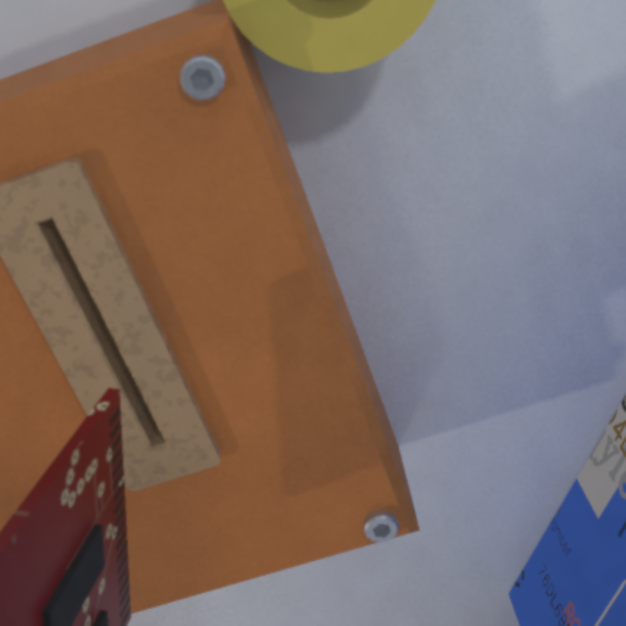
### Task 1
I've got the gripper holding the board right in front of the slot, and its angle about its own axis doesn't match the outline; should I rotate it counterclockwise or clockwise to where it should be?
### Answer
Rotate it 21° counterclockwise.
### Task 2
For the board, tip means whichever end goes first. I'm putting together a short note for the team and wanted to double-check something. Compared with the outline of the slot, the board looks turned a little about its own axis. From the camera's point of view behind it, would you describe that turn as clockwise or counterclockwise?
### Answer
Clockwise
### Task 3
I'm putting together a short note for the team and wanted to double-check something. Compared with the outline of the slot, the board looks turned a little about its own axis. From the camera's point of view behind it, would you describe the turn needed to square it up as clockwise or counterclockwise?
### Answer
Counterclockwise
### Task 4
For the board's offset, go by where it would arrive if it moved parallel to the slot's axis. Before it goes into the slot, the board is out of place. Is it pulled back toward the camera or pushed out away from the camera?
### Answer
Pushed out
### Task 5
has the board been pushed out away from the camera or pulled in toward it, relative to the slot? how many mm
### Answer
pushed out away from the camera, 18.8 mm
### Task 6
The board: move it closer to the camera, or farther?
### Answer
Closer
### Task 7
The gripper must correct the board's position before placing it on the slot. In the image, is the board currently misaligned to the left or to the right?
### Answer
To the right
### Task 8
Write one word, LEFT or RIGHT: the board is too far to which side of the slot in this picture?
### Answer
RIGHT
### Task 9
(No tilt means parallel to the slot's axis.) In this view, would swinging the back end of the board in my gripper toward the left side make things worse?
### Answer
Yes
